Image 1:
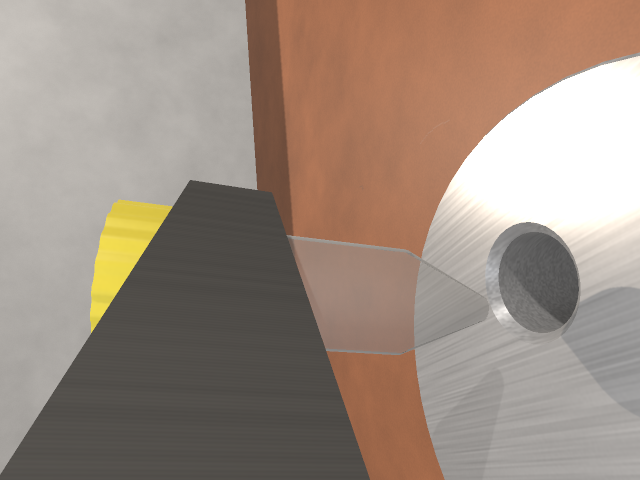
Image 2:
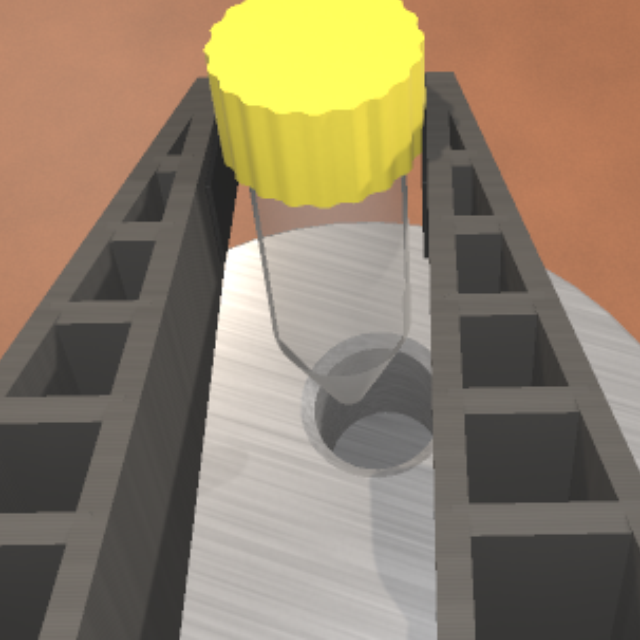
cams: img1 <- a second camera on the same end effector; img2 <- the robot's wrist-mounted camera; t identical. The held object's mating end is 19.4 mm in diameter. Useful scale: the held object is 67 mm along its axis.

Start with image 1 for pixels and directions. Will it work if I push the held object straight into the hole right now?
Not yet. Swing the held object's tail end 10 degrees toward the bottom of the picture and 6 degrees to the near side, pivoting on its tip. Shift the held object 4.2 mm toward the top of the picture and 1.4 mm to the near side. Then push it straight in.
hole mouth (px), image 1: (527, 282)
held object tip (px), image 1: (481, 308)
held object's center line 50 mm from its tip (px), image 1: (218, 285)
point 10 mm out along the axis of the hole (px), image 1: (487, 286)
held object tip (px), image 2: (349, 390)
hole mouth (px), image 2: (377, 402)
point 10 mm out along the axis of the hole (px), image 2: (373, 376)
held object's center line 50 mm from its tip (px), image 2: (325, 150)
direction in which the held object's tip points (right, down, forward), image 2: [0.01, 0.73, 0.68]
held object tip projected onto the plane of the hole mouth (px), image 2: (354, 418)
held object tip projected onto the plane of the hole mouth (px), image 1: (524, 304)
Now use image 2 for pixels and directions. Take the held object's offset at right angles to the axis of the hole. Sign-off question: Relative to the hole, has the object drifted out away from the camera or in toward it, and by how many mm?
In toward the camera, 2.0 mm
